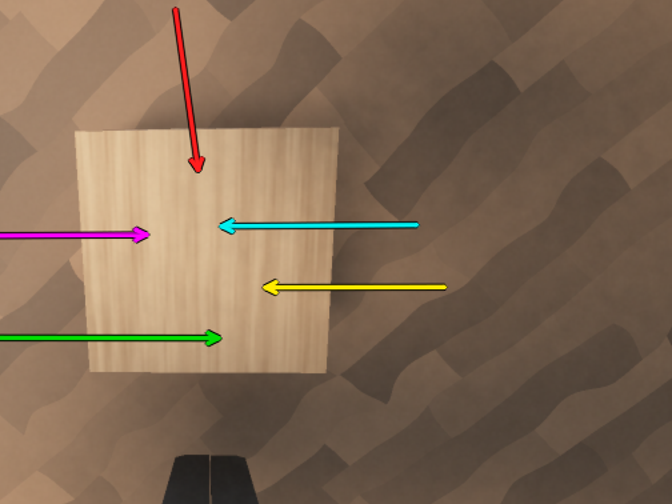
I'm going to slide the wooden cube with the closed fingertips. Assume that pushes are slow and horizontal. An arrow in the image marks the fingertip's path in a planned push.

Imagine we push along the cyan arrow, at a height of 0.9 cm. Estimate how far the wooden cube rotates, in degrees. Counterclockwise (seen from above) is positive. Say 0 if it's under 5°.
0

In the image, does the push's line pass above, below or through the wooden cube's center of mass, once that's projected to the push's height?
Through it

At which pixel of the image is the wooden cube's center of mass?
(206, 233)

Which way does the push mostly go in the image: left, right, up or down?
left

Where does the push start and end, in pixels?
From (416, 224) to (221, 226)
